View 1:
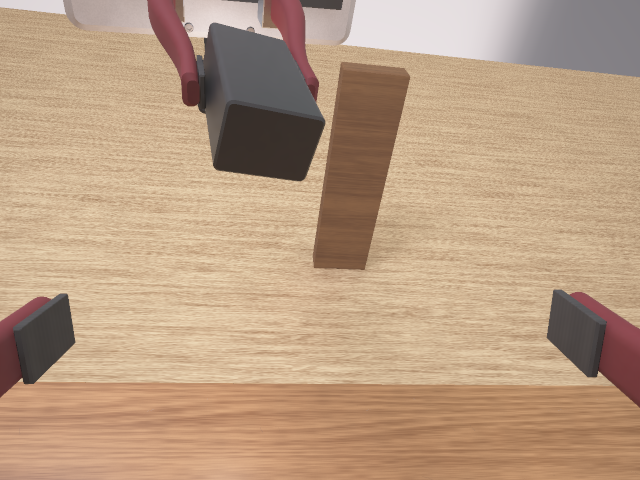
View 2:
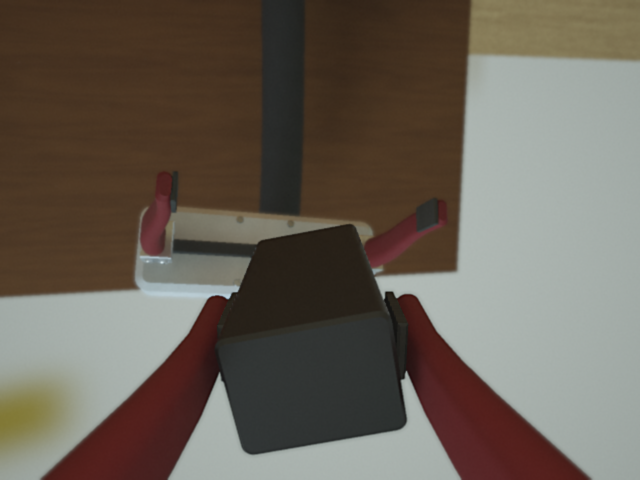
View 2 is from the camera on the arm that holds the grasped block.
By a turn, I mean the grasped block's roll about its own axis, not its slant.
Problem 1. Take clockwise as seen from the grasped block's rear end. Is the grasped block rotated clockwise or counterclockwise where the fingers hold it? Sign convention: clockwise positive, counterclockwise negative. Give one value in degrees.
-11

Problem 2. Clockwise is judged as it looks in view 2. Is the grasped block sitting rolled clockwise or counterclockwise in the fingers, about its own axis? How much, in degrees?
11° counterclockwise

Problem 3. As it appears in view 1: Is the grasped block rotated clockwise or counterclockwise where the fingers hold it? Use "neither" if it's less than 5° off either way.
clockwise

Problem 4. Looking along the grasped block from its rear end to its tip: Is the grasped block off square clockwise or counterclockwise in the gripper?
counterclockwise
